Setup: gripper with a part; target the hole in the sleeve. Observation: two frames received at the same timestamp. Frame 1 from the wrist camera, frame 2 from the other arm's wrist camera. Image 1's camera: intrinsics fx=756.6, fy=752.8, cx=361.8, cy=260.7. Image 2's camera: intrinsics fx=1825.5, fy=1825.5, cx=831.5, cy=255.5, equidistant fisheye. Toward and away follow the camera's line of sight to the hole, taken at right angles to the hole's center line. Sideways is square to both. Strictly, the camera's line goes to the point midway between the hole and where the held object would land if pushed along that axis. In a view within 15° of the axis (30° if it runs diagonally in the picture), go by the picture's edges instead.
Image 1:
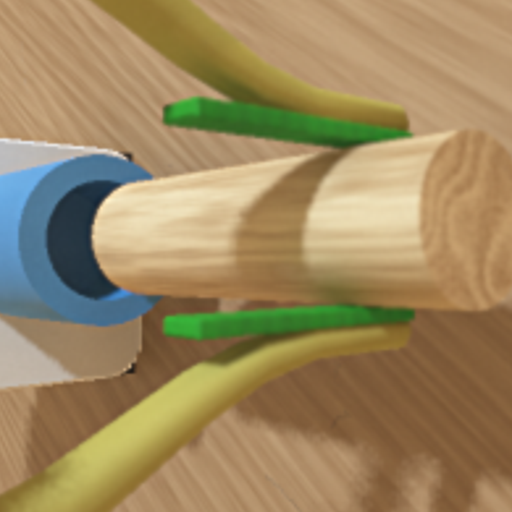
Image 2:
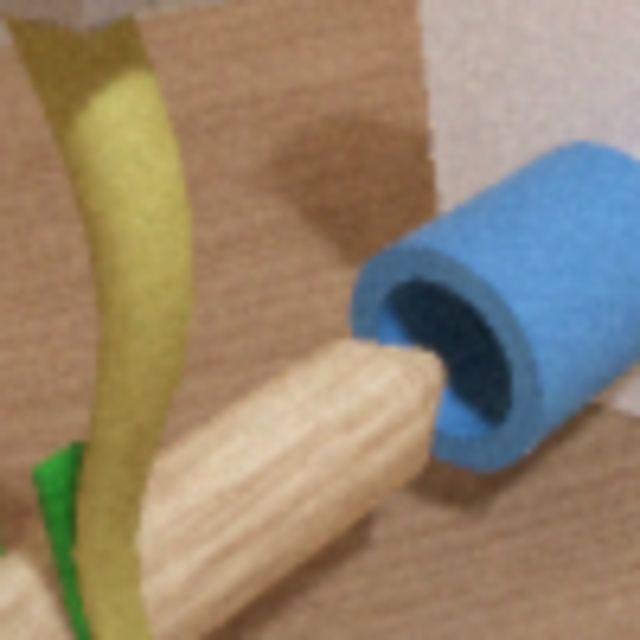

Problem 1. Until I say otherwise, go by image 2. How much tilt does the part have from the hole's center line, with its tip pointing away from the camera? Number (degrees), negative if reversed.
0

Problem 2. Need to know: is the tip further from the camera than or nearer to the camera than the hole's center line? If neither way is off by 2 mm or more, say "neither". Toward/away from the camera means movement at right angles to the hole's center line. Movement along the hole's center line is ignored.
neither
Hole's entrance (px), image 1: (106, 240)
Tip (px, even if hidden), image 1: (114, 239)
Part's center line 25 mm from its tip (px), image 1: (178, 236)
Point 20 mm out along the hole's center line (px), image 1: (155, 237)
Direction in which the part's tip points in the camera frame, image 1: [-0.71, 0.01, 0.71]
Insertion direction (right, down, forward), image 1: [-0.71, 0.01, 0.71]
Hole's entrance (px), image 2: (443, 359)
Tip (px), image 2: (428, 370)
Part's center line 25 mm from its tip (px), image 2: (313, 450)
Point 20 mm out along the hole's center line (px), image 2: (354, 422)
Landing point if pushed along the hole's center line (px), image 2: (443, 359)
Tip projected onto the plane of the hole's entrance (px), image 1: (106, 240)

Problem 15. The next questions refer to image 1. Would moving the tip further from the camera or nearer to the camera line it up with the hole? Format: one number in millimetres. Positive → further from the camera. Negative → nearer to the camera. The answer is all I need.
0.0
